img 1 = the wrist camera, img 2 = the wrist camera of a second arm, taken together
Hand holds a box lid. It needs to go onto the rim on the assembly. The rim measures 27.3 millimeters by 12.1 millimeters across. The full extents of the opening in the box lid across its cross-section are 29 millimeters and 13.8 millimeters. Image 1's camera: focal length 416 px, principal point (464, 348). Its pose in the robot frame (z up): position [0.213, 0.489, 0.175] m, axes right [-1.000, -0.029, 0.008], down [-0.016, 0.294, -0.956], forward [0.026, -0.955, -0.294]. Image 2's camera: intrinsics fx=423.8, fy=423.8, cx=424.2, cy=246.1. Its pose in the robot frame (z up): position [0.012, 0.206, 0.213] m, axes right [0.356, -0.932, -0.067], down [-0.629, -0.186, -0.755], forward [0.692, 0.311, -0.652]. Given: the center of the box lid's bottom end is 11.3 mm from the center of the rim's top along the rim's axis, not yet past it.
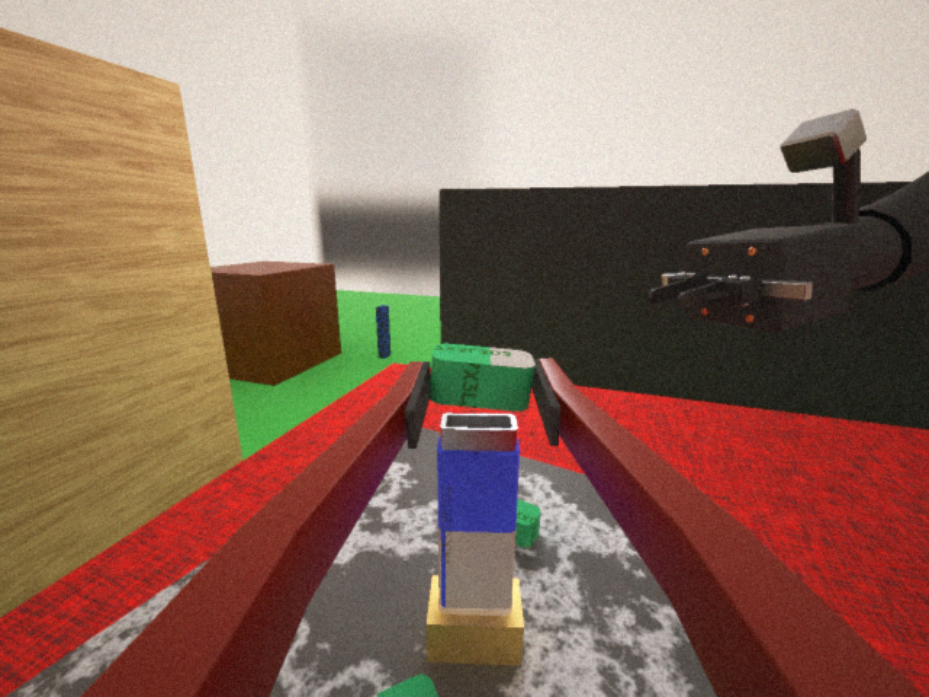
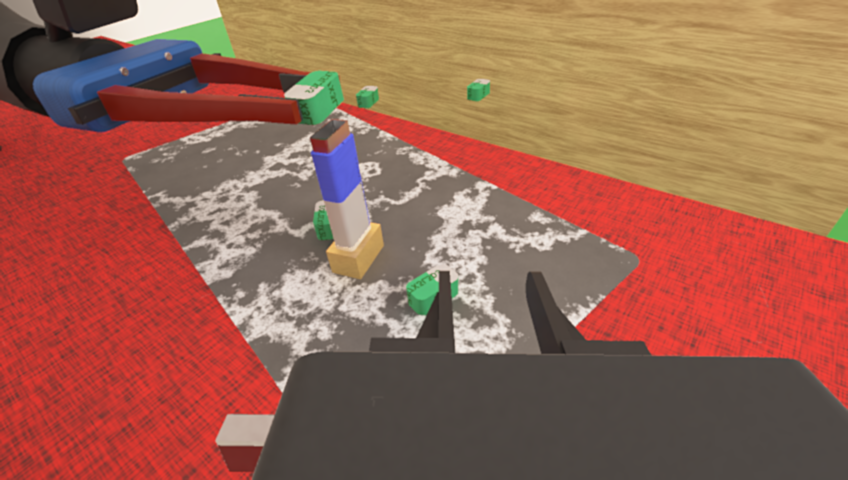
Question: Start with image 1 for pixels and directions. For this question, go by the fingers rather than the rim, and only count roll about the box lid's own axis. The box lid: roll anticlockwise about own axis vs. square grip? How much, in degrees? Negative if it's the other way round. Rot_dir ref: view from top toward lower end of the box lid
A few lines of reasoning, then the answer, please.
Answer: Across its lower end, its midline runs from (430, 392) to (527, 401)
Square in the fingers, that would run from (430, 392) to (527, 401)
So it's rolled about 0°
So: 0
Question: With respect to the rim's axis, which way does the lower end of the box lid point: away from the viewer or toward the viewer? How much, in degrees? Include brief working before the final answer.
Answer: Lower end at (478, 397)
10 mm back along its center line: (481, 370)
If it were straight, that would be at (479, 370)
The difference has a component of 0.0 px toward the viewer
At about 1.0 px/mm, that's 0.0 / 1.0 = 0.0 mm
Its top leans asin(0.0 / 10) = 0° that way
So: 0 deg
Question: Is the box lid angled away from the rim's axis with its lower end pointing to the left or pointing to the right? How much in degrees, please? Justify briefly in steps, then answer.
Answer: Lower end at (478, 397)
10 mm back along its center line: (481, 370)
If it were straight, that would be at (479, 370)
The difference has a component of 2.3 px to the right
At about 2.92 px/mm, that's 2.3 / 2.92 = 0.8 mm
Its top leans asin(0.8 / 10) = 5° that way, so its lower end points to the left
So: left, 5 deg
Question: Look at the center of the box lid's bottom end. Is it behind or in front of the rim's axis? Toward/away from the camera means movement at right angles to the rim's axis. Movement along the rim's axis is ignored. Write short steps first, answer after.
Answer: Image 1: lower end at (478, 397), rim at (478, 421)
Image 2: lower end at (319, 110), rim at (329, 129)
Let g be the gap along the axis, d the offset away from image 1's camera, and s the offset to the right in image 1
s ≈ -0.1 mm
In image 1 it looks 8.4 mm out along the axis: 0.89 g + 0.45 d = 8.4
In image 2 it looks -3.0 mm across the axis (right is positive): 0.8 d - 0.6 s = -3.0
Solving: g = 11.4 mm, d = -3.8 mm
So: in front
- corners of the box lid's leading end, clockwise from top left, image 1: (433, 382), (524, 391), (530, 413), (427, 403)
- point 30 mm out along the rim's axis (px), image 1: (480, 342)
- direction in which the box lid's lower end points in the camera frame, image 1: [-0.09, 0.95, 0.30]
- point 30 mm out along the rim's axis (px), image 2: (317, 78)
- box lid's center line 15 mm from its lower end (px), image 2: (312, 85)
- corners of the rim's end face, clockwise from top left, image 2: (308, 138), (332, 118), (349, 120), (326, 140)
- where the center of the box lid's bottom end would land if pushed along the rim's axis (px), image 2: (323, 128)
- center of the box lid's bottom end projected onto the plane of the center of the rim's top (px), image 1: (478, 426)
